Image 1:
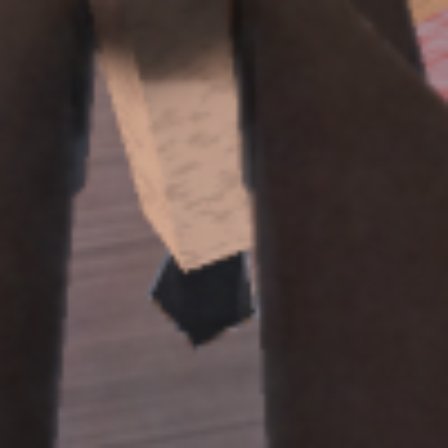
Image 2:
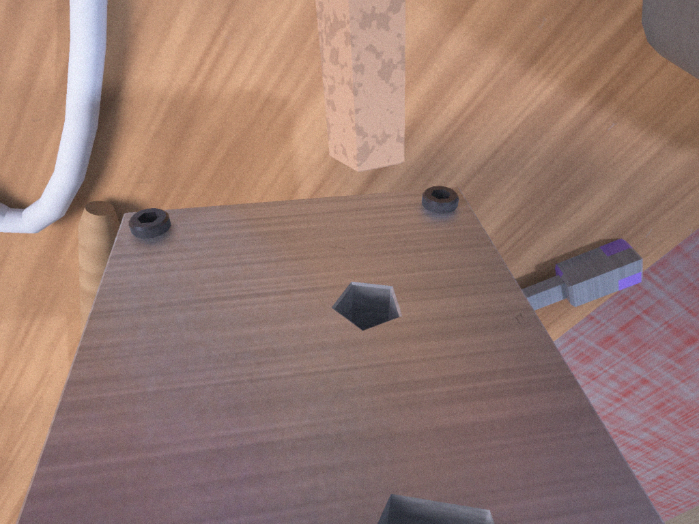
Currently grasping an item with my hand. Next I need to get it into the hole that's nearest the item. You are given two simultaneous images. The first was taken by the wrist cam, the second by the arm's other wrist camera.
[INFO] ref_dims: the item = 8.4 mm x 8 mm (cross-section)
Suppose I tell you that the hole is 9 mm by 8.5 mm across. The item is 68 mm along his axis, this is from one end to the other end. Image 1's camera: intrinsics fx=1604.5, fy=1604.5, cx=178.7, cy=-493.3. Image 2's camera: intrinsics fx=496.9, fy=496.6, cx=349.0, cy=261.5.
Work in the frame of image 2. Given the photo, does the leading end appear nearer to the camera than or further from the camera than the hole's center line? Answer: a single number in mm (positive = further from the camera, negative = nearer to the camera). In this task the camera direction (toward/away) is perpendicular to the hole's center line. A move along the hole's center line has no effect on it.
1
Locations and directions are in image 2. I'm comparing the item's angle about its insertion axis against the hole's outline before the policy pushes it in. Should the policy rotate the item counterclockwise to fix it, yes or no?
Yes.
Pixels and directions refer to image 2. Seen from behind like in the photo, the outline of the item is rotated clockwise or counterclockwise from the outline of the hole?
clockwise
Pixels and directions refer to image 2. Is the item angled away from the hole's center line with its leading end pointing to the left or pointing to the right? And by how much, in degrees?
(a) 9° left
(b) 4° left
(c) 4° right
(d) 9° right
c
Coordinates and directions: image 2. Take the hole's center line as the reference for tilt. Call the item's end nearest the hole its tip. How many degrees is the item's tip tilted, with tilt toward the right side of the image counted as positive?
4°
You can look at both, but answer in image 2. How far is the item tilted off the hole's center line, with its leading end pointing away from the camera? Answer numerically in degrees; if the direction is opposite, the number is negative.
-2
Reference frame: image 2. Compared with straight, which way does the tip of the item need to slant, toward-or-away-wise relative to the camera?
Away from the camera
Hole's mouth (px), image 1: (205, 285)
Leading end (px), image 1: (202, 211)
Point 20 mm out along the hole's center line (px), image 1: (208, 227)
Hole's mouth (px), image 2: (368, 303)
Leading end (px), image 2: (369, 155)
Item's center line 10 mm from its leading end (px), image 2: (366, 61)
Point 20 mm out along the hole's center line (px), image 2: (372, 176)
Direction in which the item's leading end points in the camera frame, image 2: [0.06, 0.79, 0.60]
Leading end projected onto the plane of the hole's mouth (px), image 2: (365, 300)
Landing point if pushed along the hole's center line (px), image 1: (200, 277)
